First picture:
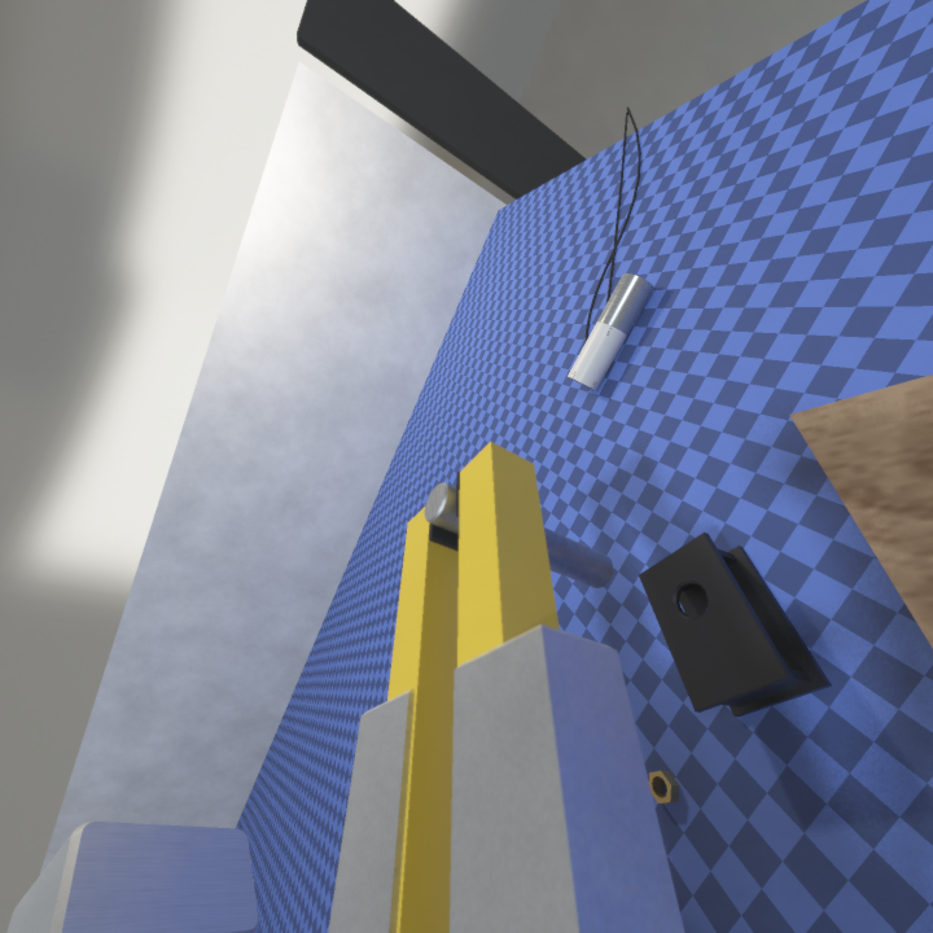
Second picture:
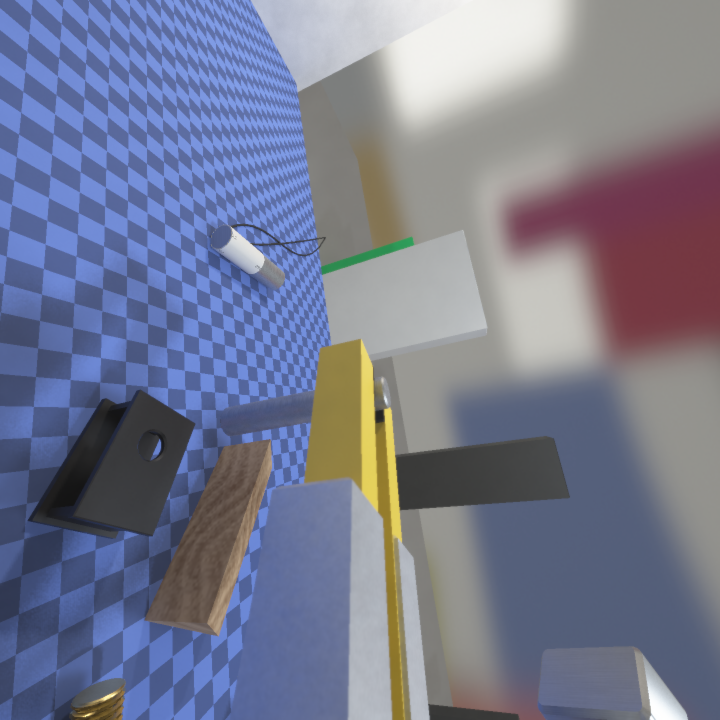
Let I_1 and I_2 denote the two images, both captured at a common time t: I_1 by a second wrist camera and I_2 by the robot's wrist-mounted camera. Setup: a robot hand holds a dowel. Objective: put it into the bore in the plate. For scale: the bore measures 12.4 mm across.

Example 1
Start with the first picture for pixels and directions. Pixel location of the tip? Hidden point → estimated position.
(600, 571)

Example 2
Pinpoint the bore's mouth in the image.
(690, 599)

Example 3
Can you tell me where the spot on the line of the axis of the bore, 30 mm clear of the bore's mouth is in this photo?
(633, 583)

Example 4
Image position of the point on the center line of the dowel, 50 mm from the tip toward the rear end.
(479, 520)

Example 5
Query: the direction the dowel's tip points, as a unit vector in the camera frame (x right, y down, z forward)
[0.82, 0.39, 0.42]

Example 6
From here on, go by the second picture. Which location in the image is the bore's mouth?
(153, 445)

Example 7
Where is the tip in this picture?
(228, 421)

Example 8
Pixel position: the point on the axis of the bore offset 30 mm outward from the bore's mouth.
(207, 435)

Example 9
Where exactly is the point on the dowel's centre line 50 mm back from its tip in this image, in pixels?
(346, 399)

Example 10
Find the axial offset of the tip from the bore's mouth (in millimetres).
41.7 mm

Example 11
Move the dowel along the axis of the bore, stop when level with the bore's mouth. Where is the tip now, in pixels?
(151, 436)

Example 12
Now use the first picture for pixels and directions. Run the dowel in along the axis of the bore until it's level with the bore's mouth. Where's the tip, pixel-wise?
(680, 594)

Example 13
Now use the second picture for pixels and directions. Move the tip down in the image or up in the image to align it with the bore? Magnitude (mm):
down, 4.0 mm

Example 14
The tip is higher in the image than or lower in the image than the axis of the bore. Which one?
higher

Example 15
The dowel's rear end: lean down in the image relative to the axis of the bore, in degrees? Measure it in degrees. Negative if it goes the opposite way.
0

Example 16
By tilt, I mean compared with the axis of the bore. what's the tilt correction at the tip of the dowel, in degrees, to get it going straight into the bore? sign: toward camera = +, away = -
-5°

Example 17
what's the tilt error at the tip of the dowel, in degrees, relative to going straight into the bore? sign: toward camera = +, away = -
+5°
